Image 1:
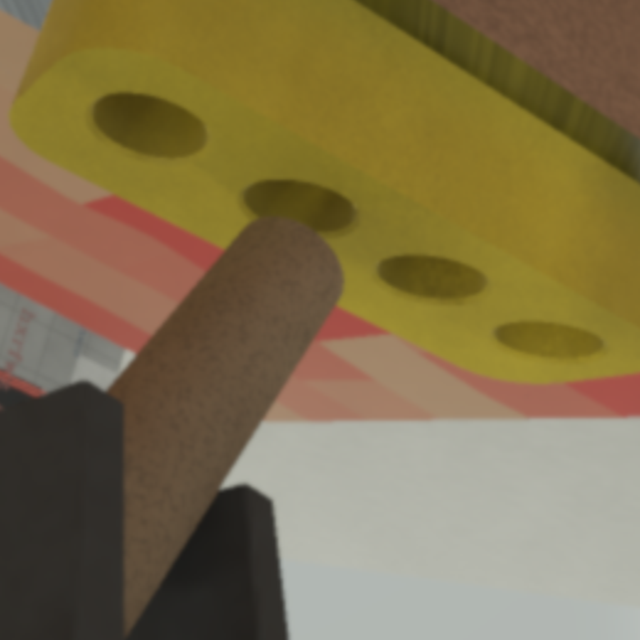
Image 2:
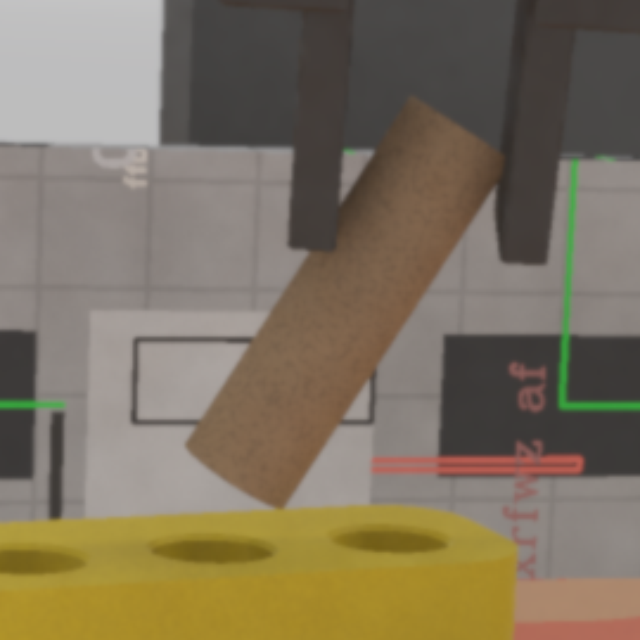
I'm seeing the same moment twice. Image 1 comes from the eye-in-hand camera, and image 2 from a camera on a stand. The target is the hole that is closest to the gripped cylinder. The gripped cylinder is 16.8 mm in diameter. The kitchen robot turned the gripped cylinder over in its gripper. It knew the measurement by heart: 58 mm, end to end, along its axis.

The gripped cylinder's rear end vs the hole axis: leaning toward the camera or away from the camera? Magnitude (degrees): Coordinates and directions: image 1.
toward, 26°
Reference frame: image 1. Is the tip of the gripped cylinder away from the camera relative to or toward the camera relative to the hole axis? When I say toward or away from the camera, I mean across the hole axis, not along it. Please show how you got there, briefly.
Image 1: tip at (288, 266), hole at (297, 210)
Image 2: tip at (234, 475), hole at (212, 548)
Let g be the gap along the axis, d the offset away from image 1's camera, and s the offset to the right in image 1
s ≈ 0.0 mm
In image 1 it looks 8.2 mm out along the axis: 0.89 g + 0.46 d = 8.2
In image 2 it looks 2.8 mm across the axis (right is positive): -0.82 d - 0.57 s = 2.8
Solving: g = 11.0 mm, d = -3.4 mm
Answer: toward
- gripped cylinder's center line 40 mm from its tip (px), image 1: (142, 464)
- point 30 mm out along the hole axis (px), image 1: (264, 403)
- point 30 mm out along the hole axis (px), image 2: (219, 339)
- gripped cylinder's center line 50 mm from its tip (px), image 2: (428, 178)
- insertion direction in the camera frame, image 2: [-0.04, 0.99, 0.15]
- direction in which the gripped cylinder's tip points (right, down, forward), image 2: [-0.54, 0.83, 0.09]
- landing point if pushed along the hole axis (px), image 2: (231, 551)
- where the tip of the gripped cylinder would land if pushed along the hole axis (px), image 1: (299, 200)
